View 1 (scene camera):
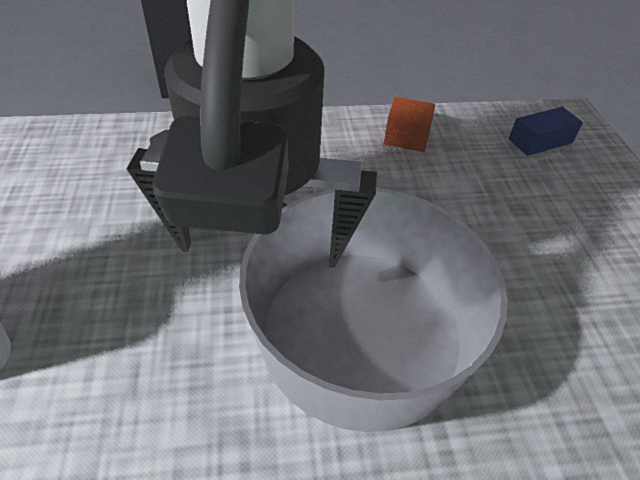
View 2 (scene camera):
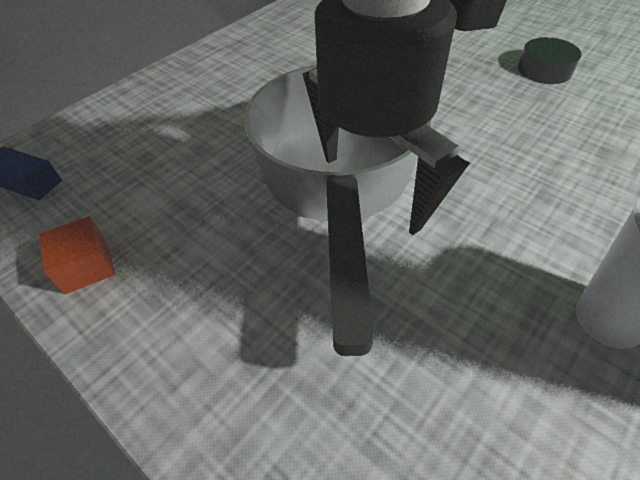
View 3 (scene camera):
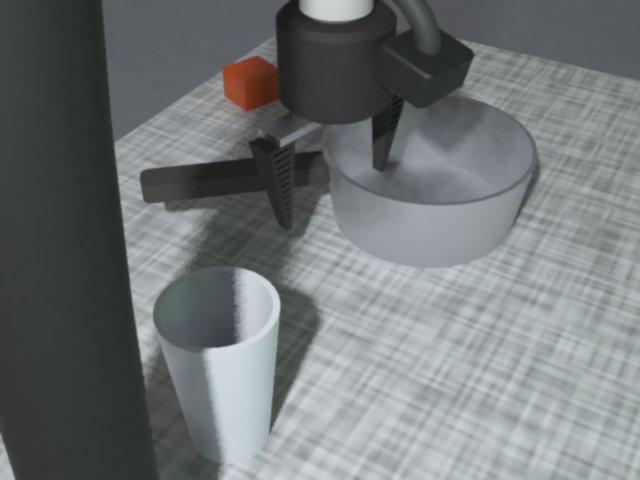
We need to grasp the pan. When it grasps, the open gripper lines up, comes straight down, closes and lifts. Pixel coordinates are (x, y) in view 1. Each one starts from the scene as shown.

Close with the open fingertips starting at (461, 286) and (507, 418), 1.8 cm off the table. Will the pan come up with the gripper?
No

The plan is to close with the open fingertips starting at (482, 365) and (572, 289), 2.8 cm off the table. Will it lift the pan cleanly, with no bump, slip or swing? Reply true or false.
false
